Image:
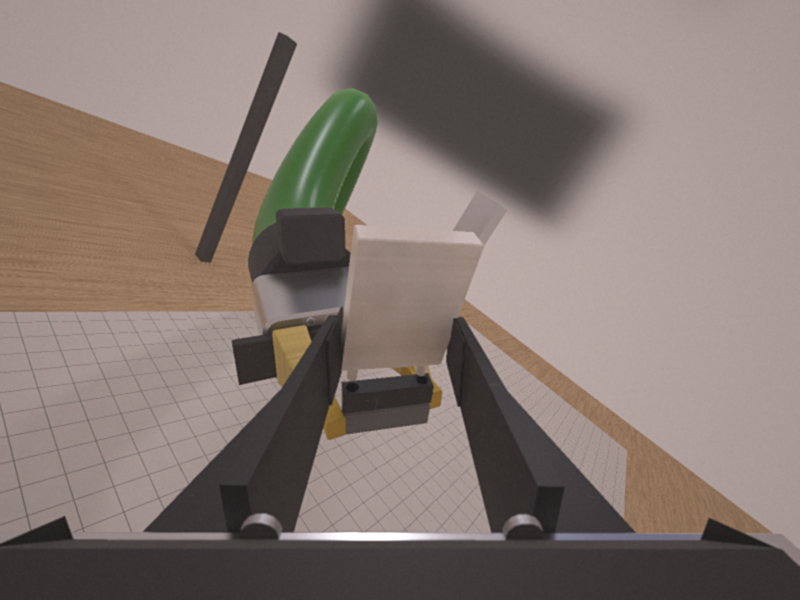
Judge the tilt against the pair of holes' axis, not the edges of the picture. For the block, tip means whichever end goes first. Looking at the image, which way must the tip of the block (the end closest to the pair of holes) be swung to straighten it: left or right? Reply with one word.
right
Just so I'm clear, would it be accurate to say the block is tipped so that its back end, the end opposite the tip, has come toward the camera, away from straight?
Yes
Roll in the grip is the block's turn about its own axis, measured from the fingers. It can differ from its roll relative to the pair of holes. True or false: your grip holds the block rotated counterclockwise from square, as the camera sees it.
True
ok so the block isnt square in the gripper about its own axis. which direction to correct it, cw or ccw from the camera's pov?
cw
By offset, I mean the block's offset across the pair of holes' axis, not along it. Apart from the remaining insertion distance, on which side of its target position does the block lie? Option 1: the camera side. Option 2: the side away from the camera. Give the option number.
2
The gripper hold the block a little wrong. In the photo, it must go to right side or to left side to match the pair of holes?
Right side
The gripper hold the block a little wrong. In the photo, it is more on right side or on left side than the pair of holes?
Left side
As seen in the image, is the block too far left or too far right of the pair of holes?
Too far left
